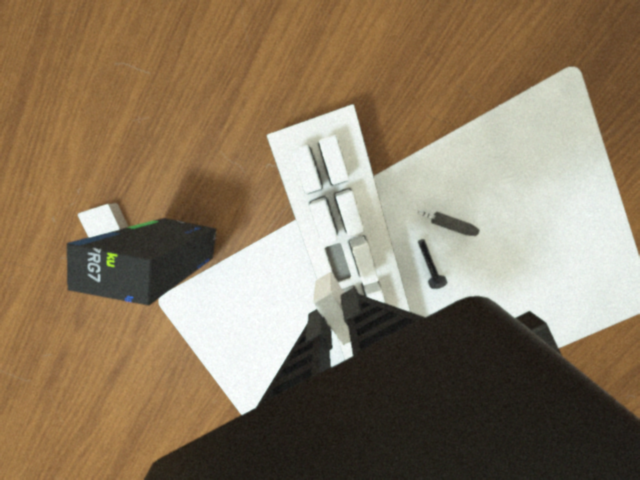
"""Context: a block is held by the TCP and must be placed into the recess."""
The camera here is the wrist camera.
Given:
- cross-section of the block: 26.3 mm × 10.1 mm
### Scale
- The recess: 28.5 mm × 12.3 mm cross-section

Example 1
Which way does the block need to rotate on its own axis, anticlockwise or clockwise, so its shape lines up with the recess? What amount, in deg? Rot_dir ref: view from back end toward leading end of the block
Clockwise, 14.9°
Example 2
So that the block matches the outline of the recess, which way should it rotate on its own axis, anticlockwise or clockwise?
Clockwise
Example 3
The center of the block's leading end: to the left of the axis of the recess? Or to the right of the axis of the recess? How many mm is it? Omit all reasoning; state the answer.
Left, 4.0 mm
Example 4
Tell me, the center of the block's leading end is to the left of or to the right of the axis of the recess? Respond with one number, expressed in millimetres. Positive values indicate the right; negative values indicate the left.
-4.0
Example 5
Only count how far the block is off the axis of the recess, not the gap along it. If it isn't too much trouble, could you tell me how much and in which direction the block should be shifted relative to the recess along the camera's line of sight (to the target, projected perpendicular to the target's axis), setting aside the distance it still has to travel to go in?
1.8 mm toward the camera
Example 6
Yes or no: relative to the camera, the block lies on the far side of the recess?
Yes
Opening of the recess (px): [338, 263]
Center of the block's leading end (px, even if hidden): [335, 294]
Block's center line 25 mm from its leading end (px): [337, 318]
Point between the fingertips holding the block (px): [335, 307]
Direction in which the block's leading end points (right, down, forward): [0.03, -0.23, 0.97]
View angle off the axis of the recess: 18.5°
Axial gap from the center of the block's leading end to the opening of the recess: 46.4 mm
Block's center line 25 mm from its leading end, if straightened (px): [337, 318]
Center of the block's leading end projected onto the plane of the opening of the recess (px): [333, 266]
